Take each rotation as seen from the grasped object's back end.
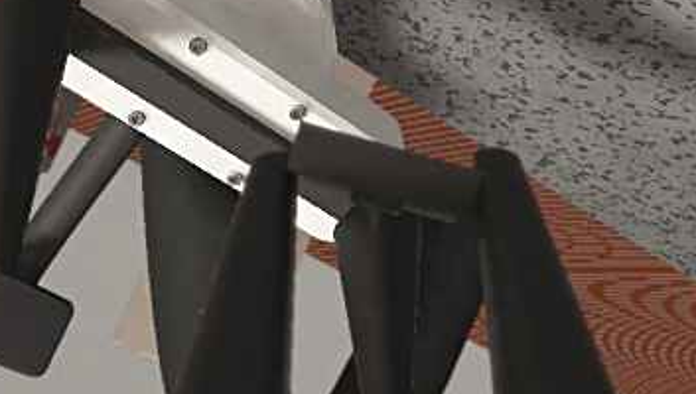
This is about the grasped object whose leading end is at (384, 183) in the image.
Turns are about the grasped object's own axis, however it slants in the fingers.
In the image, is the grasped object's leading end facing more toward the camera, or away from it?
away
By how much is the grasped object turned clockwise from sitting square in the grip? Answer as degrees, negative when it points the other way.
17
